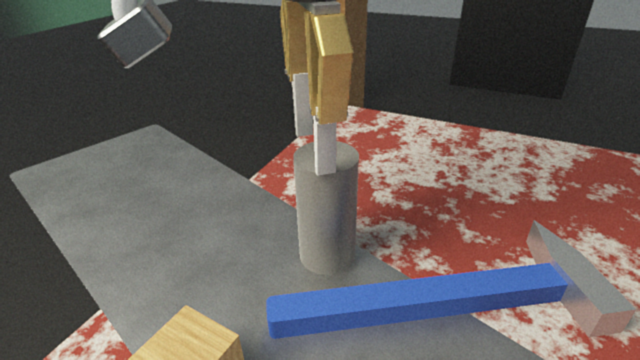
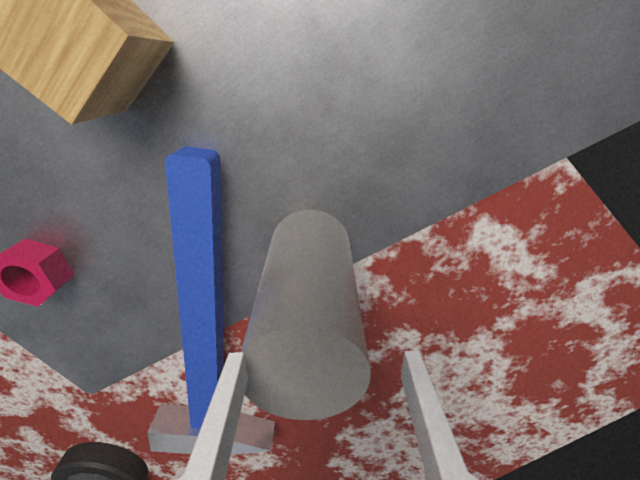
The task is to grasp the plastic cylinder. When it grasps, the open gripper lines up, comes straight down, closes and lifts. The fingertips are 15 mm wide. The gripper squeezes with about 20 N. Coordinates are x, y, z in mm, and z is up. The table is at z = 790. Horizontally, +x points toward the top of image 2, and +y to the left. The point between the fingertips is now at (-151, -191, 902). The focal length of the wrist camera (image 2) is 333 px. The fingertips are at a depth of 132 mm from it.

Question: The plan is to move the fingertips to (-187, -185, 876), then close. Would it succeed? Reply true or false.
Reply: false
